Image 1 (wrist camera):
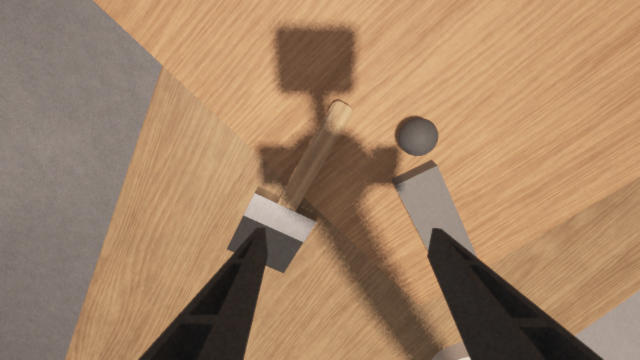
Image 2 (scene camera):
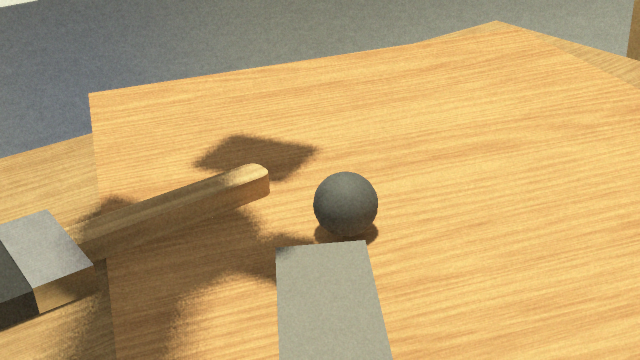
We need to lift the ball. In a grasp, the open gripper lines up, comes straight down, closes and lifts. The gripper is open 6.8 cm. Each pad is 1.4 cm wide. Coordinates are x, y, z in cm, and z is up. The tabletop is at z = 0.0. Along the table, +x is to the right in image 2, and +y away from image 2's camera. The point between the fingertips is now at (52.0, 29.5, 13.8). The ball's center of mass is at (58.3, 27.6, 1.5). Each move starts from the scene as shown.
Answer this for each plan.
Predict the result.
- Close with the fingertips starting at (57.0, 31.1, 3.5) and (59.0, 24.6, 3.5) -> The fingers miss it, and close on air.
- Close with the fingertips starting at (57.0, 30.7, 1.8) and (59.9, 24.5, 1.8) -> It's held firmly, and lifts cleanly.
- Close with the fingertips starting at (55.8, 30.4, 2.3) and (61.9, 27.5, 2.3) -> It slips out of the fingers as they lift.
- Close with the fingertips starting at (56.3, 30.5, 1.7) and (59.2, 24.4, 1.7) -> It's held firmly, and lifts cleanly.
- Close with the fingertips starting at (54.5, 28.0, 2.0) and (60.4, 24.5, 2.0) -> It slips out as the fingers close.
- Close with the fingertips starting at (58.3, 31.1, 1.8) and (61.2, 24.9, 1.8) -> It slips out of the fingers as they lift.
